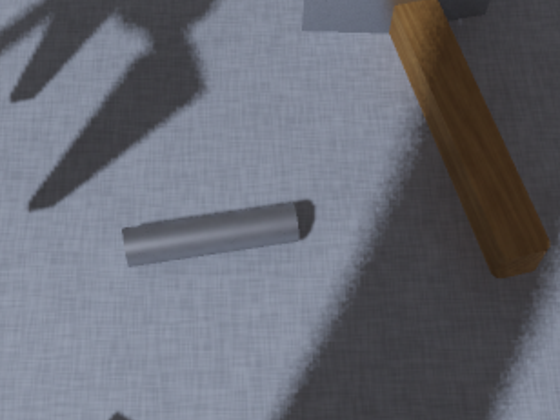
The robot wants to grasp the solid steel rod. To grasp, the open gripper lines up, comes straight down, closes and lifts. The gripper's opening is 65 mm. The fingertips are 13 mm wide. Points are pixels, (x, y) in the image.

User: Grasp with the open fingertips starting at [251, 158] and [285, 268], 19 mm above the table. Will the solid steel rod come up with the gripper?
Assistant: No.
